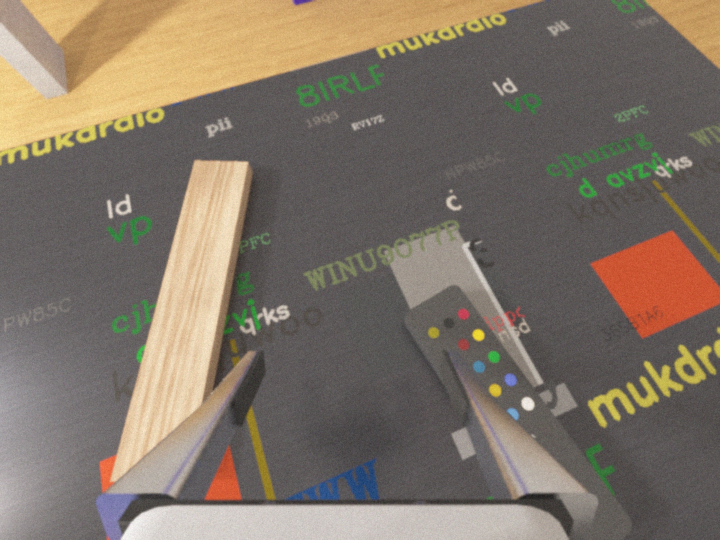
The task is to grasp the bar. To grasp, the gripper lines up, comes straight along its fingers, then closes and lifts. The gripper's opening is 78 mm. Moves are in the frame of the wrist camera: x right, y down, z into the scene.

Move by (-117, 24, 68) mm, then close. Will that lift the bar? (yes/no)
yes

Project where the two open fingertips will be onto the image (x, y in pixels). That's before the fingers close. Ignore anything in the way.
(113, 370) and (234, 370)

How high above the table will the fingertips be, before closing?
10 mm

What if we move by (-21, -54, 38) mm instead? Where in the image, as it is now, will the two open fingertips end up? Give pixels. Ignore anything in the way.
(246, 246) and (387, 246)

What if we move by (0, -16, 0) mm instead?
(265, 325) and (440, 325)
